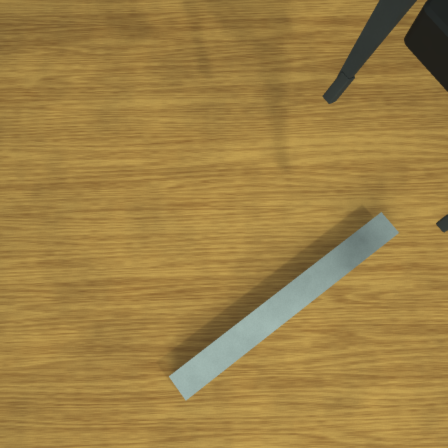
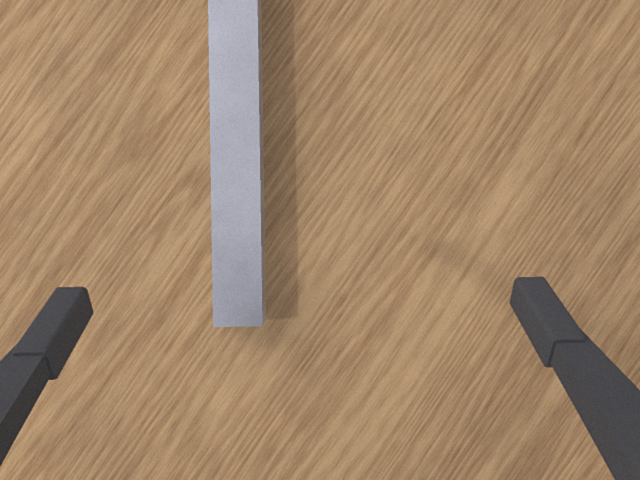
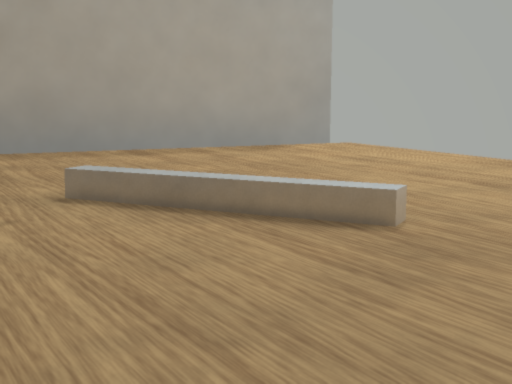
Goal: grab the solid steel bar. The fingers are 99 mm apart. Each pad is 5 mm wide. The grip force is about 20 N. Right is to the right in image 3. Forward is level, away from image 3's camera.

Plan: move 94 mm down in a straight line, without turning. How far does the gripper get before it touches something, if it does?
All the way
